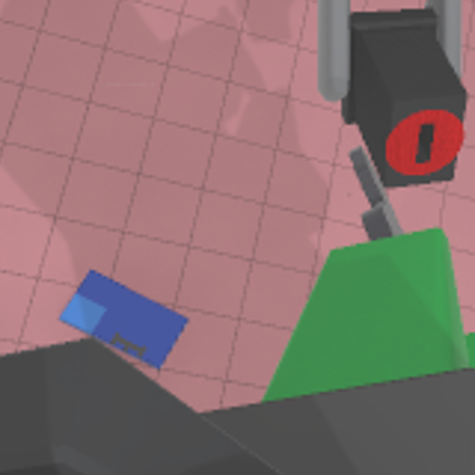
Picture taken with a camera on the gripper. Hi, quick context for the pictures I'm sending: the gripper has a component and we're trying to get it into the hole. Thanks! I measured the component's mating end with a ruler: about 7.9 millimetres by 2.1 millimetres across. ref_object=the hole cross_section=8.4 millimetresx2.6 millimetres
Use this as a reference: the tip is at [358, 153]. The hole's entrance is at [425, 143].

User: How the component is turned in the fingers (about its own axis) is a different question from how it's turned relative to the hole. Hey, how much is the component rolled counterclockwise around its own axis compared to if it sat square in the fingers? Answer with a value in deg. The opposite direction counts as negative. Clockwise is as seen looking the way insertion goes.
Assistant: 0
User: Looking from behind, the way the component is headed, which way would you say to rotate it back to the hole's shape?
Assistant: Clockwise.
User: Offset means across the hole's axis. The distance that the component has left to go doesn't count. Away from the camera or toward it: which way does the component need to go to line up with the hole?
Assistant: away
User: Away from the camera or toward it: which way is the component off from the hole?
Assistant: toward
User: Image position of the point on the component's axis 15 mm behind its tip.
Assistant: [385, 218]
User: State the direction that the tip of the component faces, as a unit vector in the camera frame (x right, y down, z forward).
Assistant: [-0.34, -0.73, 0.59]
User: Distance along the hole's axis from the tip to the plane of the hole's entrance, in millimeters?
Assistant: 4.3 mm
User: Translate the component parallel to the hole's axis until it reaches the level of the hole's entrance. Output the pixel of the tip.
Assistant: [350, 136]
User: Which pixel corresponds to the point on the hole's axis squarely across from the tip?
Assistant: [433, 160]
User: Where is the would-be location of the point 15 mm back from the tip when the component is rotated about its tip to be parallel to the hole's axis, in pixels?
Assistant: [385, 218]
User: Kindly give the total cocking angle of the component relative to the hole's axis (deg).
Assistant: 0°
